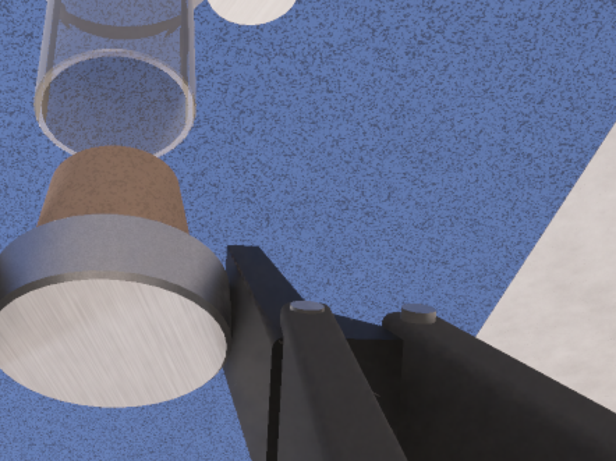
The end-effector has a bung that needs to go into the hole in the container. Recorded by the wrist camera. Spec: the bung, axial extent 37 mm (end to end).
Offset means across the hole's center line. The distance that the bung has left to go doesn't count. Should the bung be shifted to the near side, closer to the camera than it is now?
No
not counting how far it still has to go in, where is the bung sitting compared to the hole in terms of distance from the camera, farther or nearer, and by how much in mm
nearer, 1 mm
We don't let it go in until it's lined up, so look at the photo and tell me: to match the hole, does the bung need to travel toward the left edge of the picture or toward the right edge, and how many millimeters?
Toward the left edge, 1 mm
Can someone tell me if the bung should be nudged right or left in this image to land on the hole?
It should be nudged left.
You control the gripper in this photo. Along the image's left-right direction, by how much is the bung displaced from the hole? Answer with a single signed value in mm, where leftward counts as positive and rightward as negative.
-1 mm
